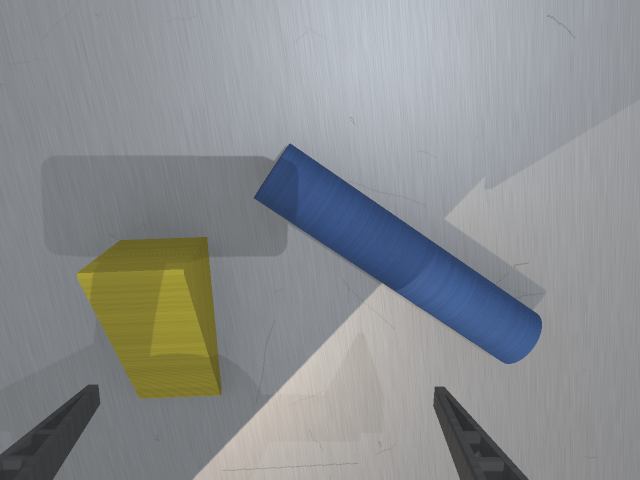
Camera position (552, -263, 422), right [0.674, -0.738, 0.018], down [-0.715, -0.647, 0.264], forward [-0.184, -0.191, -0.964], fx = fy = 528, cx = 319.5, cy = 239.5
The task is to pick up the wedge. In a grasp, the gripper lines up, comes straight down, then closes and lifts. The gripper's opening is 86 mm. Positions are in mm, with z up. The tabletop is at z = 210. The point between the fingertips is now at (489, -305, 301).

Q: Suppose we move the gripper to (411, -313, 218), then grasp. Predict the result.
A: The fingers miss it, and close on air.

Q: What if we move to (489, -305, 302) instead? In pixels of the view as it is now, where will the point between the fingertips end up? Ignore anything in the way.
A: (267, 397)

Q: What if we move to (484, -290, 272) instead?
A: (228, 325)

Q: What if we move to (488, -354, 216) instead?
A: (367, 356)
